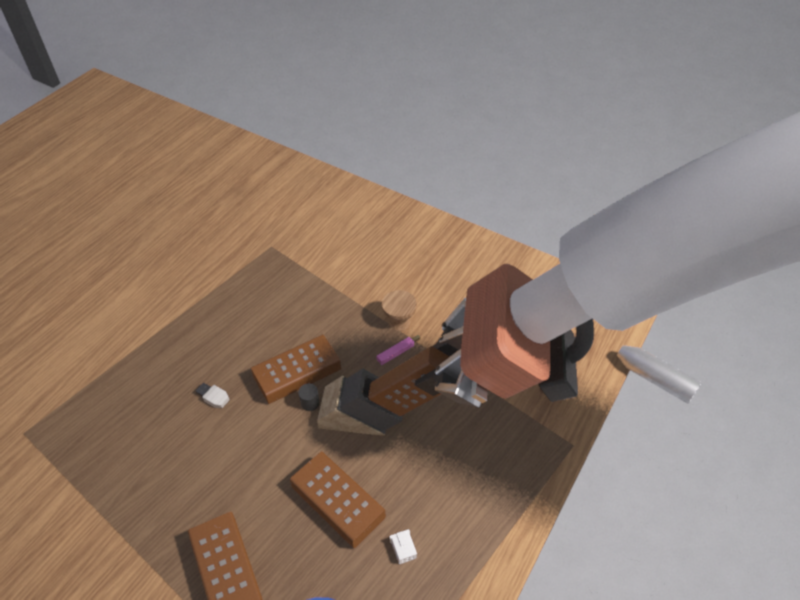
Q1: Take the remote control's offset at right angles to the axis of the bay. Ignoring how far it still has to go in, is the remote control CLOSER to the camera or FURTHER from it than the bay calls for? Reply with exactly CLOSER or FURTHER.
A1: CLOSER

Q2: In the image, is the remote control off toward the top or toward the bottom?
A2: Bottom

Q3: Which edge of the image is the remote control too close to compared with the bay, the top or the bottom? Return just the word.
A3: bottom
